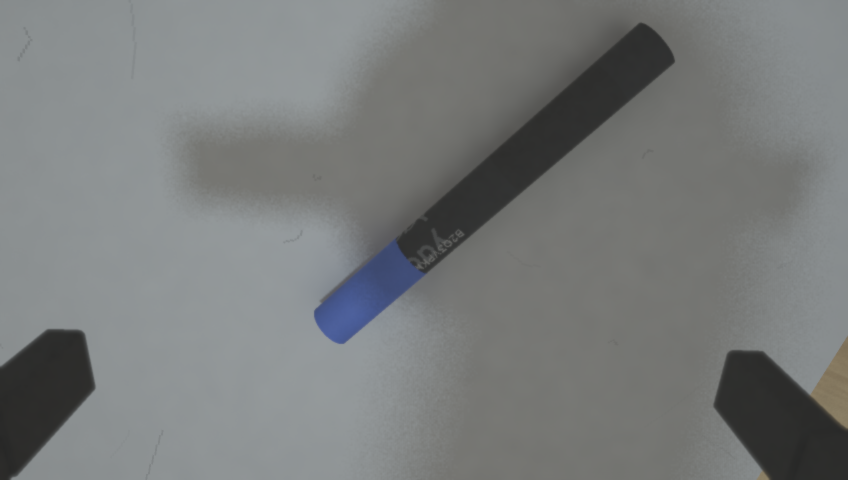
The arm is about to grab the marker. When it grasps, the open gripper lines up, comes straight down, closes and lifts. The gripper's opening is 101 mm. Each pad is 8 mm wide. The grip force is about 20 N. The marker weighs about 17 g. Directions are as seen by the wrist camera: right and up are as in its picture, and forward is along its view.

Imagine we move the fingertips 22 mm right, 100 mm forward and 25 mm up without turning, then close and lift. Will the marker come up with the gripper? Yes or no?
Yes
